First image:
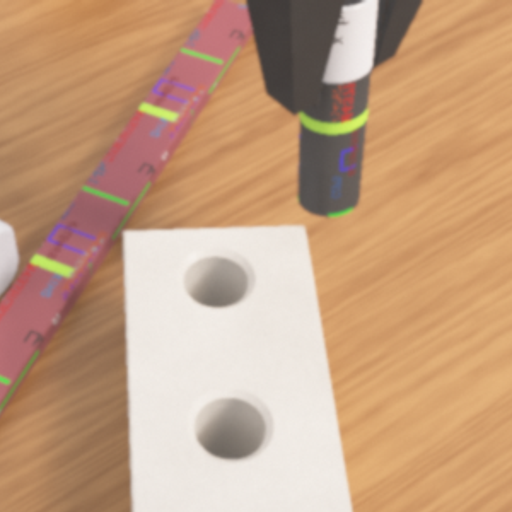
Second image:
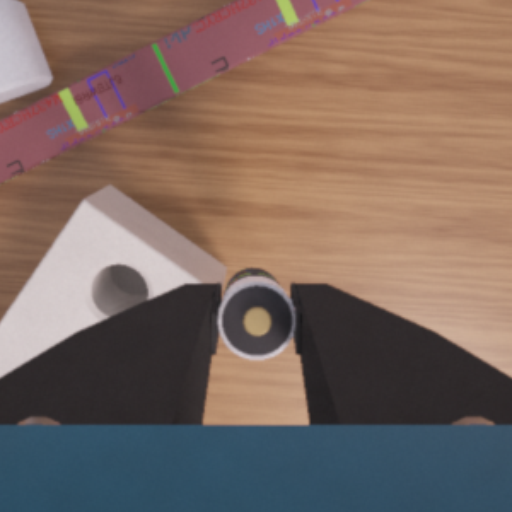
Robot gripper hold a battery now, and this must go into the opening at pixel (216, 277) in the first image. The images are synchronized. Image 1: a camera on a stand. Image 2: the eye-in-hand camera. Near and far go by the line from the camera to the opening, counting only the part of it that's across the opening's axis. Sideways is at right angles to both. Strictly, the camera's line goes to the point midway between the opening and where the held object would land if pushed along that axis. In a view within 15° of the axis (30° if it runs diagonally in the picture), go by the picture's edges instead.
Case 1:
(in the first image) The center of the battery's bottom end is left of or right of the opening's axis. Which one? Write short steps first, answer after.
Tip at (328, 198), opening at (216, 277)
Gap along the axis ≈ 2.4 mm
Pushed straight in, it lands at (326, 205)
Its miss has a component of 97.5 px right
Scale that way ≈ 4.38 px/mm
Offset = 97.5 / 4.38 = 22.3 mm
So: Right
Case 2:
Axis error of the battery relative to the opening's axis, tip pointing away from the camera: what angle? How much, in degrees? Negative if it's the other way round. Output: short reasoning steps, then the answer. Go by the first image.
If it were straight, the battery would be seen about 45° from end-on
It's seen about 52° from end-on
Its tail end leans 52 - 45 = 7° farther from the camera, so its tip points closer to the camera
So: -7
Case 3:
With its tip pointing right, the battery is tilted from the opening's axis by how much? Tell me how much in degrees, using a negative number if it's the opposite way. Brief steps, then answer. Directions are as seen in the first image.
Tip at (328, 198)
30 mm back along its center line: (335, 82)
If it were straight, that would be at (351, 95)
The difference has a component of 17.7 px left
At about 4.88 px/mm, that's 17.7 / 4.88 = 3.6 mm
Its tail end leans asin(3.6 / 30) = 7° that way, so its tip points right
So: 7
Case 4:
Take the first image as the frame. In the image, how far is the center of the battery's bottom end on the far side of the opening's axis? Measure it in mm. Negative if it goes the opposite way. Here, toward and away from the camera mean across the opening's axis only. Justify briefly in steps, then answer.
The first image: tip at (328, 198), opening at (216, 277)
The second image: tip at (252, 295), opening at (118, 293)
Let g be the gap along the axis, d the offset away from the first image's camera, and s the offset to the right in the first image
s ≈ 22.3 mm
In the first image it looks 20.2 mm out along the axis: 0.63 g + 0.77 d - 0.06 s = 20.2
In the second image it looks -18.8 mm out along the axis: 0.32 g - 0.92 d + 0.21 s = -18.8
Solving: g = 2.1 mm, d = 26.3 mm
So: 26.3
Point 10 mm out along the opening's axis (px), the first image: (218, 248)
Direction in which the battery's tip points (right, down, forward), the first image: [0.10, 0.64, 0.76]
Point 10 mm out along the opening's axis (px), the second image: (110, 304)
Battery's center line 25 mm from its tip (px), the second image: (254, 306)
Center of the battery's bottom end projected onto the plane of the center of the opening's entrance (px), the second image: (252, 293)
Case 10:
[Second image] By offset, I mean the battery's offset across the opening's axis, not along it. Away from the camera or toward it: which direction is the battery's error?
Toward the camera.
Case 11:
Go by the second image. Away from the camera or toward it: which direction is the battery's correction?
Away from the camera.
